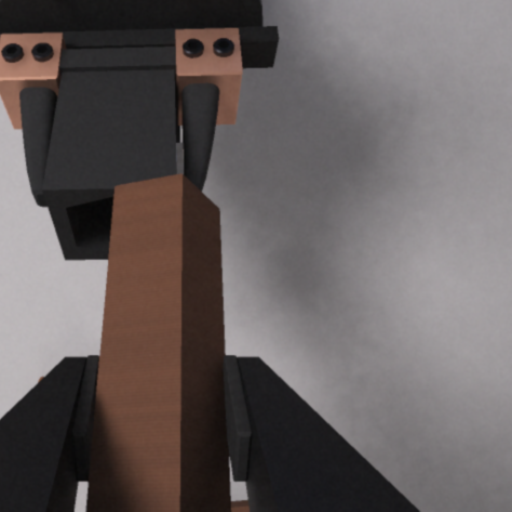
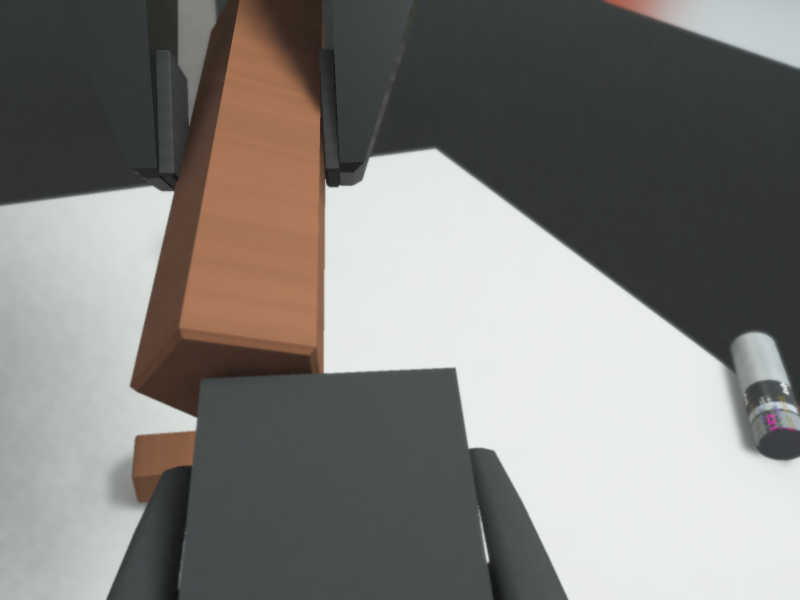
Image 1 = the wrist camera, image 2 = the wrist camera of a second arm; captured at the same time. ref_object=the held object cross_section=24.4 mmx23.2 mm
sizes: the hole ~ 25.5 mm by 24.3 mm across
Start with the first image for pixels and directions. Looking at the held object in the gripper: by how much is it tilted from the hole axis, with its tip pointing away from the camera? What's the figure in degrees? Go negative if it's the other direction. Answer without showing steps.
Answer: -3.4
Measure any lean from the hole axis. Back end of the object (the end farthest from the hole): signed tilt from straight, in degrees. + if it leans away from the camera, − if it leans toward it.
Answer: 3.4°
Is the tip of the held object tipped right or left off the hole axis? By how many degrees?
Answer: Right, 1.3°
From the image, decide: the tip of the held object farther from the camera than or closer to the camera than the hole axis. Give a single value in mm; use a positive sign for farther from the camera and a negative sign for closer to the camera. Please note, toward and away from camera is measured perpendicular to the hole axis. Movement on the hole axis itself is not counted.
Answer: -10
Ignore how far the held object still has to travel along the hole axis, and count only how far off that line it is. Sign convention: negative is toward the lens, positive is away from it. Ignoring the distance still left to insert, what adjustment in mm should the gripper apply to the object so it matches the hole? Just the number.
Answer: 10
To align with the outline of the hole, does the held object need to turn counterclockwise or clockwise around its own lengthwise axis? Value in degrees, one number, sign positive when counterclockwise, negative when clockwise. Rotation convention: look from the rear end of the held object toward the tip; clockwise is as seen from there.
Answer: 1.7
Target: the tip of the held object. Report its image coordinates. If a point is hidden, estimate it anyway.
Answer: (163, 204)
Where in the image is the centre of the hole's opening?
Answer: (115, 227)
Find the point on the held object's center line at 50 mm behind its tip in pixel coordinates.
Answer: (156, 434)
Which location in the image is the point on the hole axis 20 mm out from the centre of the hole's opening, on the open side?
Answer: (111, 300)
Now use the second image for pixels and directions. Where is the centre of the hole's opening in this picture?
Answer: (333, 420)
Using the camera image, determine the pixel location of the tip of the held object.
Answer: (235, 388)
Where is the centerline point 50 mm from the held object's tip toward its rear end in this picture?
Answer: (263, 133)
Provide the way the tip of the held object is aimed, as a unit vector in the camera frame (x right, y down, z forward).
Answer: [0.07, 0.80, -0.60]
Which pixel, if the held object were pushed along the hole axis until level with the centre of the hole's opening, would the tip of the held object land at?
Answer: (234, 395)
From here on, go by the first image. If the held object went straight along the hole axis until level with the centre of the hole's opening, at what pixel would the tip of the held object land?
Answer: (163, 201)
